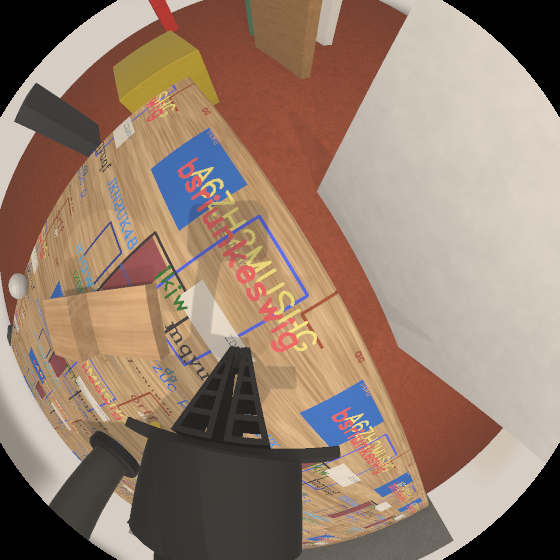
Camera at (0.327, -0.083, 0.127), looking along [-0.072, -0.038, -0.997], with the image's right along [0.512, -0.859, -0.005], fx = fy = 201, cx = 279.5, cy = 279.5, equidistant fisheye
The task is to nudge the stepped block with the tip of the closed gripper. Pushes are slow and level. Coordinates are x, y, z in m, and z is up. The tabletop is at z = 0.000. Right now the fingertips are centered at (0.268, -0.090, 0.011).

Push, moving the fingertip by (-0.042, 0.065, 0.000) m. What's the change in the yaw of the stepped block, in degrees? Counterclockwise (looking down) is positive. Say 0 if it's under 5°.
0

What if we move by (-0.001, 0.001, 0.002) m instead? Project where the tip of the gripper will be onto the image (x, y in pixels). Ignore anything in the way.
(237, 352)
